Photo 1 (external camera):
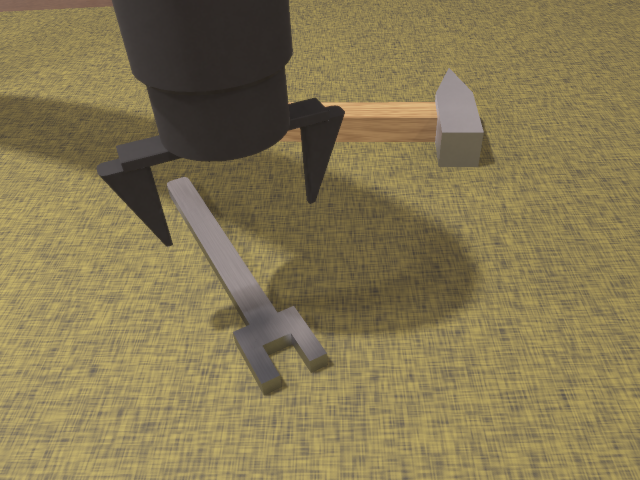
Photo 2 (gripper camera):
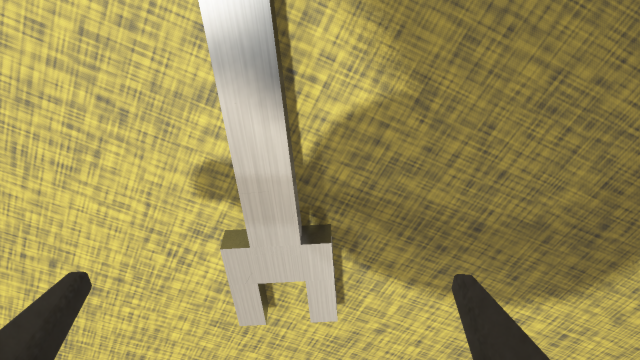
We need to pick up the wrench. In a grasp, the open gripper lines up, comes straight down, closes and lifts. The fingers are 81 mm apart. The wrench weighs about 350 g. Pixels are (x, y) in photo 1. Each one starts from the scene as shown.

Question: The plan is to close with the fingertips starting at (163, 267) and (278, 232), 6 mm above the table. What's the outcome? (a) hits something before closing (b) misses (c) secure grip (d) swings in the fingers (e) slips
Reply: c

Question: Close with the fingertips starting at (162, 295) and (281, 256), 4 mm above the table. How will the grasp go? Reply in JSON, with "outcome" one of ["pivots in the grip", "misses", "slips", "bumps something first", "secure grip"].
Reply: {"outcome": "secure grip"}

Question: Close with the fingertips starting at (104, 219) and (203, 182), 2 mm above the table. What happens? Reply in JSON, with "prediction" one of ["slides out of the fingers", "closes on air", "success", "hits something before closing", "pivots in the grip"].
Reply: {"prediction": "pivots in the grip"}
